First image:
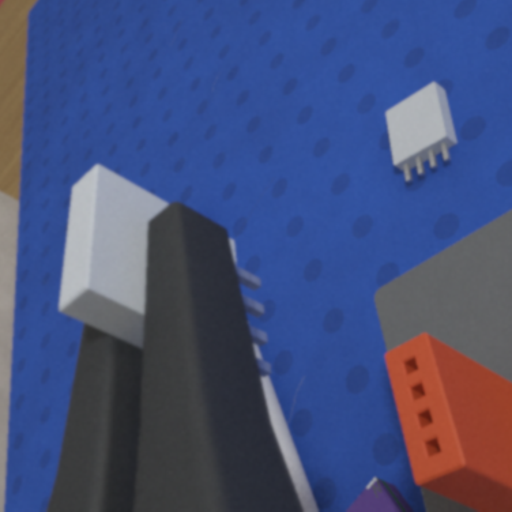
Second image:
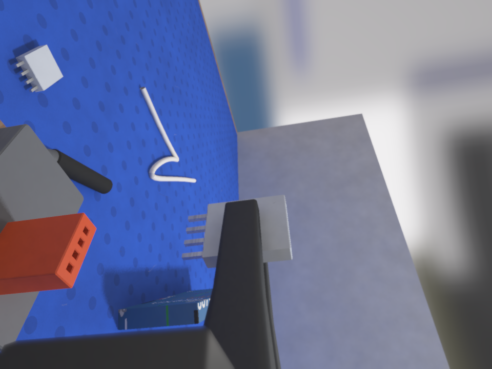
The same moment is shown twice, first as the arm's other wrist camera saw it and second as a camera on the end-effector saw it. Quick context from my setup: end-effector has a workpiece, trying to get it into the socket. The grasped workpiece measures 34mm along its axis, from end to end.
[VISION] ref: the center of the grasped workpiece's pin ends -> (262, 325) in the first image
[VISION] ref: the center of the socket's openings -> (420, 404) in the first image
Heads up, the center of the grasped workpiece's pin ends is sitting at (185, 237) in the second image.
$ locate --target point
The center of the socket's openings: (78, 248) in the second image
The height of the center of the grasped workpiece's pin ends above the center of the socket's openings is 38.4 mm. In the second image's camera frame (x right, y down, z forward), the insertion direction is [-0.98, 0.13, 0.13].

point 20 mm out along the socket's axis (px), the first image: (343, 365)
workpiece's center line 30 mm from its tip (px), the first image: (101, 244)
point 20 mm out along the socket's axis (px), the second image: (133, 242)
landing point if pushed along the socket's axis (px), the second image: (78, 249)
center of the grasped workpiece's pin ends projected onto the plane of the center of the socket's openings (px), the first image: (420, 406)
